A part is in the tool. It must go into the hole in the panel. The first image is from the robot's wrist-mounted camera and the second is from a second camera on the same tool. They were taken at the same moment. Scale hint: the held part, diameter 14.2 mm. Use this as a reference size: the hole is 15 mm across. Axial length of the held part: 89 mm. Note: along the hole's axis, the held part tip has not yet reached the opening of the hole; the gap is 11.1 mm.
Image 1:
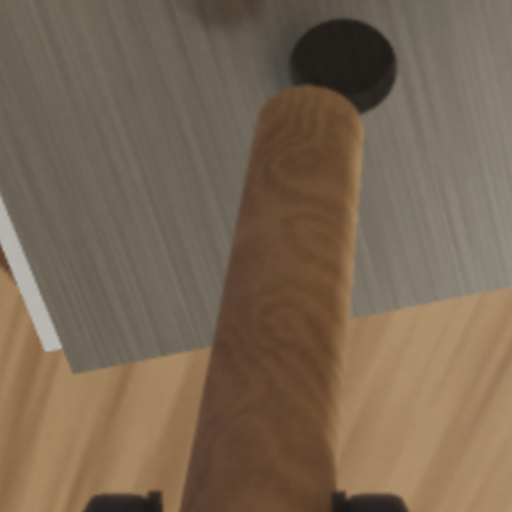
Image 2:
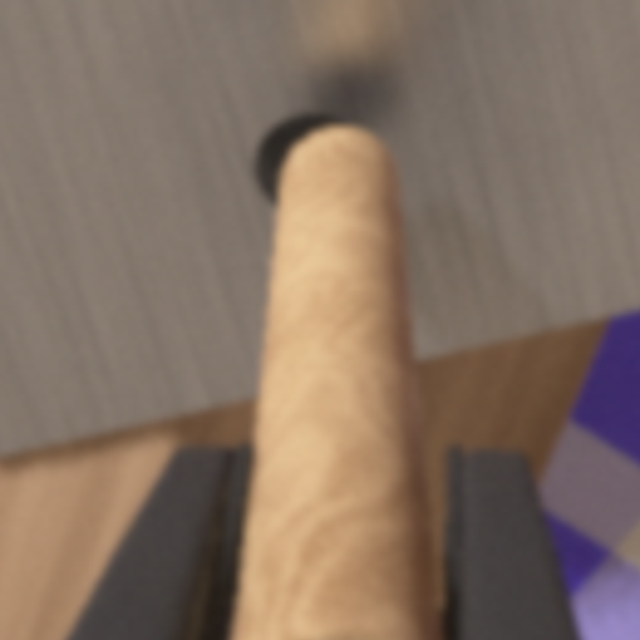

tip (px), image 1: (309, 130)
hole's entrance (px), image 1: (343, 68)
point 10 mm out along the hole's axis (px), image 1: (343, 100)
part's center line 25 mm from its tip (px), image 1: (292, 255)
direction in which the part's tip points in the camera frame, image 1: [0.09, -0.55, 0.83]
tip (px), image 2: (340, 184)
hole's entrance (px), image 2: (312, 166)
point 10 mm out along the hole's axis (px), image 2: (305, 208)
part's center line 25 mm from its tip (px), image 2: (340, 279)
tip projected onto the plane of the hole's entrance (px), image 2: (346, 138)
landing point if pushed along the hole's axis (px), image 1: (310, 94)
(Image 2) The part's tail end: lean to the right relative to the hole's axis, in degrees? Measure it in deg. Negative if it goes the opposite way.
+2
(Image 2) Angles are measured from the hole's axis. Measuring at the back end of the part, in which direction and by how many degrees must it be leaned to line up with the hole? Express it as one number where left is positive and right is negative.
+2°
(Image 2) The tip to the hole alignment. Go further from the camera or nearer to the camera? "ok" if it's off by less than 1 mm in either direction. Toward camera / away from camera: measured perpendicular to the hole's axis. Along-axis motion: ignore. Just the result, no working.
further
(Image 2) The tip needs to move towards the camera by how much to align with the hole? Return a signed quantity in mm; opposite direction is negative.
-4
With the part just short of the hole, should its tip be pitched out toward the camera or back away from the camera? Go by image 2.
Out toward the camera
